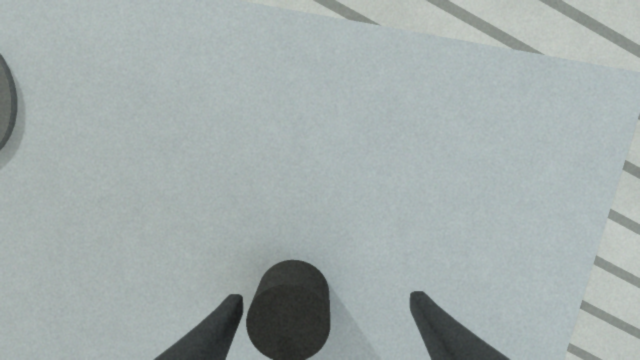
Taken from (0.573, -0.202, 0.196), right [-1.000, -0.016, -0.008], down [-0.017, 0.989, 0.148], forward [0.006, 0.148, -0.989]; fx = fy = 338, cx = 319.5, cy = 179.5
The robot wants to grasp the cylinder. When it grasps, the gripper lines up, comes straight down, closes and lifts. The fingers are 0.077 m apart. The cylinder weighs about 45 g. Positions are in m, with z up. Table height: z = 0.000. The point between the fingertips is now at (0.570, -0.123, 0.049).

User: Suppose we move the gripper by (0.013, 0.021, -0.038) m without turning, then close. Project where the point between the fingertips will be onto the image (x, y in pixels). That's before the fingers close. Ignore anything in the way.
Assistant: (301, 302)

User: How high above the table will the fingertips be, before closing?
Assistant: 0.012 m

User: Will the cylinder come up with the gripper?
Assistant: Yes.

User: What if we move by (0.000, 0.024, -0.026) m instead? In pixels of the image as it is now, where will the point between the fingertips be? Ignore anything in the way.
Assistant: (324, 318)

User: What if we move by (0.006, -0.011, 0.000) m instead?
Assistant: (312, 279)
